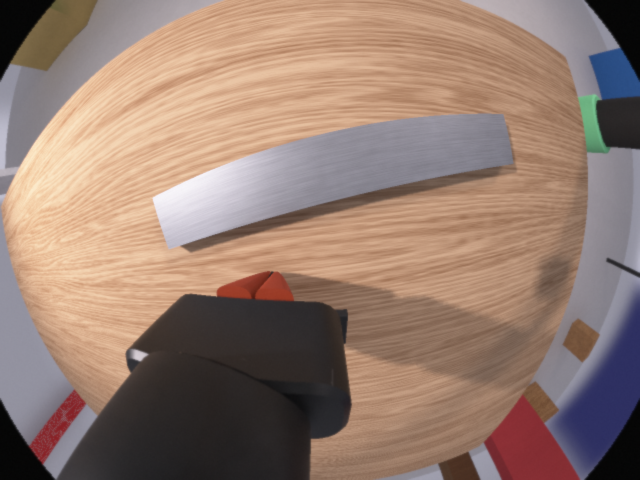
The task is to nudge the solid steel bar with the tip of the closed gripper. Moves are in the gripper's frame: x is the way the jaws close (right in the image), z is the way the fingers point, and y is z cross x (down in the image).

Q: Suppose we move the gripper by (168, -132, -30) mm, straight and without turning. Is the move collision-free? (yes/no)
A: yes

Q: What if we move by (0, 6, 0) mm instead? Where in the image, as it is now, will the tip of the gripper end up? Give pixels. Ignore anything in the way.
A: (274, 290)

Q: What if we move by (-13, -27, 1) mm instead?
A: (253, 245)

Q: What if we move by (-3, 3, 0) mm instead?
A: (269, 285)
